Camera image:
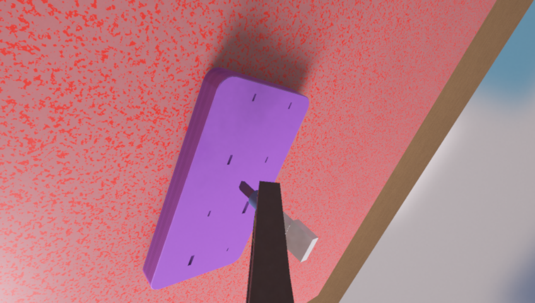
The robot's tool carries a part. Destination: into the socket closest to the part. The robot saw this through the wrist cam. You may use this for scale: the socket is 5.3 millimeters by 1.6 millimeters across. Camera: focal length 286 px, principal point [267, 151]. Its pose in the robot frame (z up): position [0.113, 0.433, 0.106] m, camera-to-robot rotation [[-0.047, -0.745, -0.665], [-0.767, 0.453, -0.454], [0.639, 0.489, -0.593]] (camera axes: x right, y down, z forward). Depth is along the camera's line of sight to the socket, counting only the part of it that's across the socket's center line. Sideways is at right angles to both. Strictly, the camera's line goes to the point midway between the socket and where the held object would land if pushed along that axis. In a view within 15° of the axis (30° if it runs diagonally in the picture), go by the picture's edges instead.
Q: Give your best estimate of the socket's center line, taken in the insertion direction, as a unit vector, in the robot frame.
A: [0.00, 0.00, -1.00]

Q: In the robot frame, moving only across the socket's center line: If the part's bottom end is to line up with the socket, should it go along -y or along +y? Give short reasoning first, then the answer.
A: Move down in the image ≈ -5.1 mm, along [-0.43, 0.90, 0.00]
Move farther from the camera ≈ -1.2 mm, along [-0.90, -0.43, 0.00]
y: -5.1 × 0.9 + -1.2 × -0.43 = -4.1 mm
So: -y

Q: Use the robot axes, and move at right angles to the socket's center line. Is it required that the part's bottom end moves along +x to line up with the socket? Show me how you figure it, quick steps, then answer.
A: Move down in the image ≈ -5.1 mm, along [-0.43, 0.90, 0.00]
Move farther from the camera ≈ -1.2 mm, along [-0.90, -0.43, 0.00]
x: -5.1 × -0.43 + -1.2 × -0.9 = 3.3 mm
So: Yes

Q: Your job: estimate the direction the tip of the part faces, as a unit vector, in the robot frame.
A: [-0.01, 0.00, -1.00]

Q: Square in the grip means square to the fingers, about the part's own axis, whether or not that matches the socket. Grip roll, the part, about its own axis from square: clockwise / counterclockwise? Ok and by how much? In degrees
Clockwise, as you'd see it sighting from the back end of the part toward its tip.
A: Hard to tell from this view: probably between 41° clockwise and 3° clockwise. I'd look again from closer, or from another side.

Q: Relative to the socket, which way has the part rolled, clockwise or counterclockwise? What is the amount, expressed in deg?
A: Hard to tell from this view: somewhere between 9° clockwise and 29° counterclockwise. A closer look or another angle would help.
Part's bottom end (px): [240, 183]
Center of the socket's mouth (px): [230, 159]
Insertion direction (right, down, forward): [-0.64, -0.49, 0.59]
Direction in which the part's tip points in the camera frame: [-0.64, -0.49, 0.60]
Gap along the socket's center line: 14.0 mm
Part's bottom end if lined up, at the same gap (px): [246, 175]
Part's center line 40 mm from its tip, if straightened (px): [300, 241]
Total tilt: 0°
